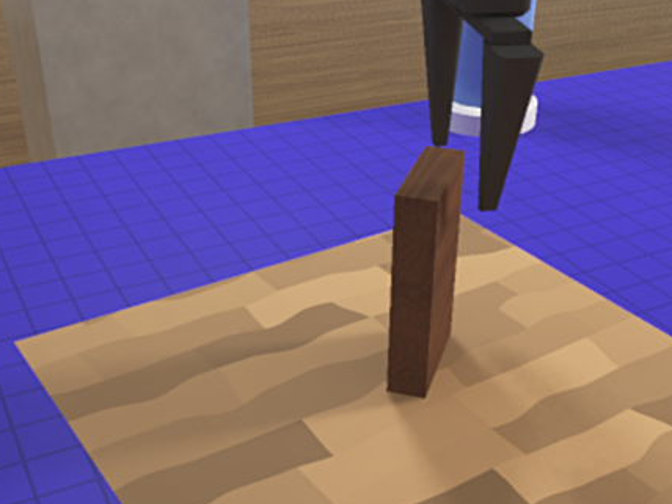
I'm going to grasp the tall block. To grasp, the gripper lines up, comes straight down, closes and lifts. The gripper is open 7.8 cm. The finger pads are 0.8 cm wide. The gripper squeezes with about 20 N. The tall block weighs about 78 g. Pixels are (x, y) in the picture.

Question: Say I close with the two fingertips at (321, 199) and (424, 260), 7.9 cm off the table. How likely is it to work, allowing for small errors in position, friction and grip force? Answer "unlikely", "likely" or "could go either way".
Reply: could go either way
